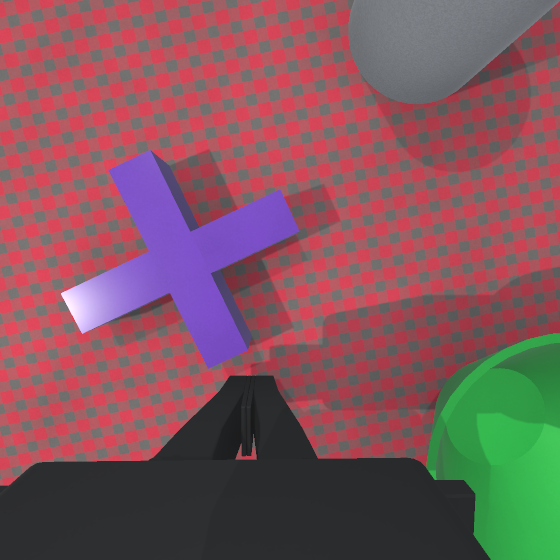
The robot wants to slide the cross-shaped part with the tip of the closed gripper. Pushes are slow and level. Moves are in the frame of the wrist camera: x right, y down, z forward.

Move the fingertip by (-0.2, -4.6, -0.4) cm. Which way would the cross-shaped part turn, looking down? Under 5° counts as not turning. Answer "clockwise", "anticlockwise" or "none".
anticlockwise

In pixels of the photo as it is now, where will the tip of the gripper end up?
(245, 294)

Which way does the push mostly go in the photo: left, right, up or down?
up
